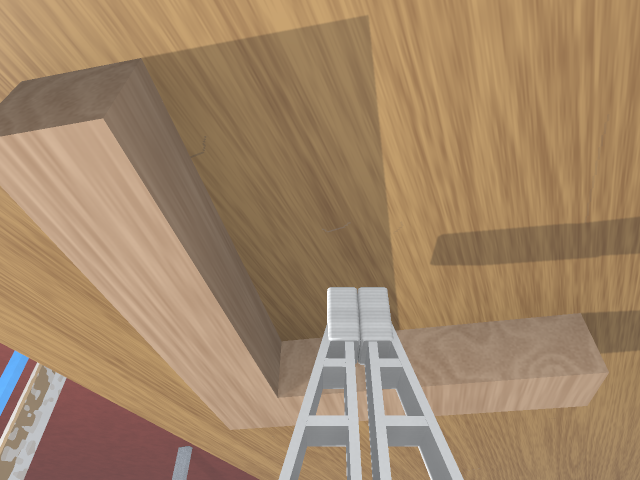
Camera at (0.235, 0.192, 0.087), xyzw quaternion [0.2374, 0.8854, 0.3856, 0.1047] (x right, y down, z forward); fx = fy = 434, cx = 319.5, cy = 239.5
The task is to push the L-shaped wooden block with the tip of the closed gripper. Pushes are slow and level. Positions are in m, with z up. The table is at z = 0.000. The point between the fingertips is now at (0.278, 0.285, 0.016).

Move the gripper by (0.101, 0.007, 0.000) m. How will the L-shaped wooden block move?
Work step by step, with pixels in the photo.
The push goes from (355, 300) to (125, 387).
In the photo, it goes mostly left.
The center of mass is at (312, 339). Projected to the push's height, it's at (312, 350).
The push's line passes above the center of mass.
Pushing left, above the center of mass, turns it counterclockwise.
Answer: It slides, and turns counterclockwise by about 25° (seen from above).

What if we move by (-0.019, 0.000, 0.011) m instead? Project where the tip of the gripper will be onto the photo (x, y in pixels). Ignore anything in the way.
(424, 314)

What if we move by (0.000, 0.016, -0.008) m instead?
(379, 305)

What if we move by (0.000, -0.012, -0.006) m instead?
(334, 261)

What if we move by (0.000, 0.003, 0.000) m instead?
(360, 305)
